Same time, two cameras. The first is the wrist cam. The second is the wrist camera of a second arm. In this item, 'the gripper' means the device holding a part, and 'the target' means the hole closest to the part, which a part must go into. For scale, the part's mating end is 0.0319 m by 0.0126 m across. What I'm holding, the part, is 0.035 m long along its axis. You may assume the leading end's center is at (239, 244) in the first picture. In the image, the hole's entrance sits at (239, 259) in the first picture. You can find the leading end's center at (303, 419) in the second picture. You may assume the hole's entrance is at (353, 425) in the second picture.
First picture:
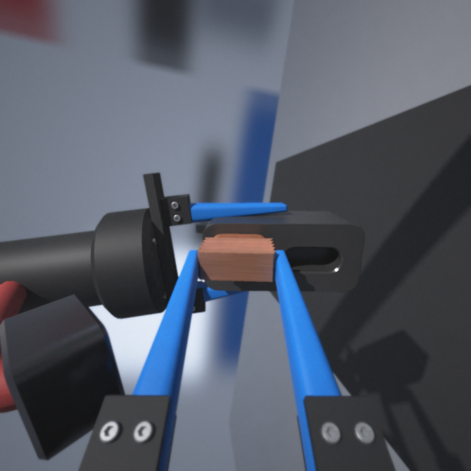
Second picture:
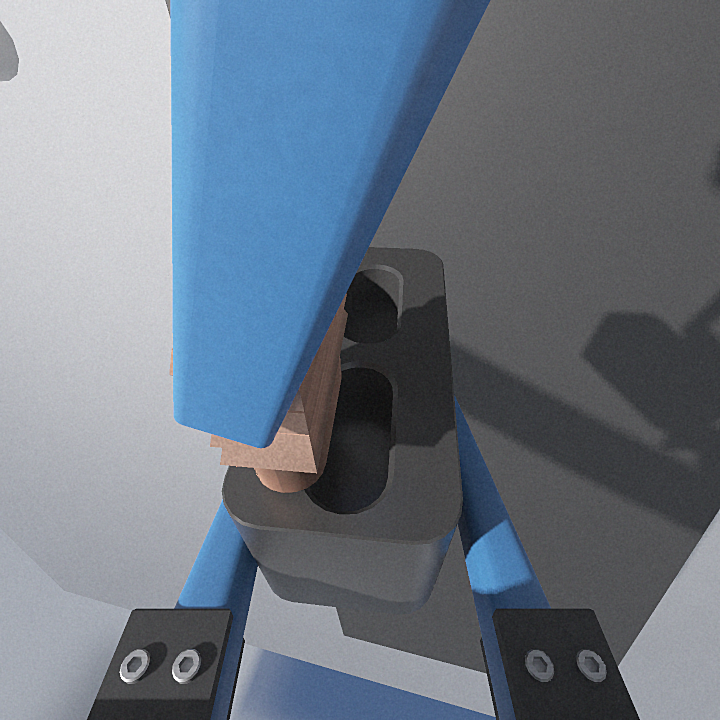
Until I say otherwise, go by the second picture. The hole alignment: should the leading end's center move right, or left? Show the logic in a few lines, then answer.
Leading end at (303, 419), hole at (353, 425)
Gap along the axis ≈ 1.2 mm
Pushed straight in, it lands at (304, 422)
Its miss has a component of 48.9 px left
Scale that way ≈ 5.08 px/mm
Offset = 48.9 / 5.08 = 9.6 mm
=> Right
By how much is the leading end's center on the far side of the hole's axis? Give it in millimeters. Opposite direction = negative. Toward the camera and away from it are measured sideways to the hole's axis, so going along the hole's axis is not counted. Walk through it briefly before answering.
The second picture: leading end at (303, 419), hole at (353, 425)
The first picture: leading end at (239, 244), hole at (239, 259)
Let g be the gap along the axis, d the offset away from the second picture's camera, and s the offset to the right in the second picture
s ≈ -9.6 mm
In the second picture it looks 1.7 mm out along the axis: 0.59 g + 0.8 d + 0.08 s = 1.7
In the first picture it looks -0.3 mm across the axis (right is positive): 0.97 d + 0.26 s = -0.3
Solving: g = 1.1 mm, d = 2.3 mm
=> 2.3
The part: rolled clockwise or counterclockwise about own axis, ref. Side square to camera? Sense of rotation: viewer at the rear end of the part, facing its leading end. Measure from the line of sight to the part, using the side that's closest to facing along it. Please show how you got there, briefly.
Across its leading end, its midline runs from (273, 416) to (333, 421)
Square to the camera, that would run from (273, 426) to (333, 412)
So it's rolled about 21° clockwise
=> Clockwise
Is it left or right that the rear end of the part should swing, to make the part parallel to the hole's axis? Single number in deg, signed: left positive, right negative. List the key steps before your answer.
Leading end at (303, 419)
10 mm back along its center line: (296, 386)
If it were straight, that would be at (297, 385)
The difference has a component of 0.6 px left
At about 5.67 px/mm, that's 0.6 / 5.67 = 0.1 mm
Its rear end leans asin(0.1 / 10) = 1° that way, so its leading end points right
=> -1
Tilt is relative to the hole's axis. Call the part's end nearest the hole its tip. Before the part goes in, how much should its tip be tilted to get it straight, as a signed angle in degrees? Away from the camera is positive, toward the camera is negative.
-2°
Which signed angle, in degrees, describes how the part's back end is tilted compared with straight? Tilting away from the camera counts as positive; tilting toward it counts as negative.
-2°
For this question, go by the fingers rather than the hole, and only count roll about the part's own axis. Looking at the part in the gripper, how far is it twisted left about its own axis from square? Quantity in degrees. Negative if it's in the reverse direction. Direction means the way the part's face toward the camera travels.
0
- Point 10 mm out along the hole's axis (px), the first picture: (239, 266)
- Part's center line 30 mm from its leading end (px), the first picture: (236, 263)
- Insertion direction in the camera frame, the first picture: [0.02, -0.26, 0.97]
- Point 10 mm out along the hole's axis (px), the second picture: (352, 392)
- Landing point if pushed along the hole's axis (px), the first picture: (239, 243)
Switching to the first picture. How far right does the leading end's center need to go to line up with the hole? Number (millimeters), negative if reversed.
0.3
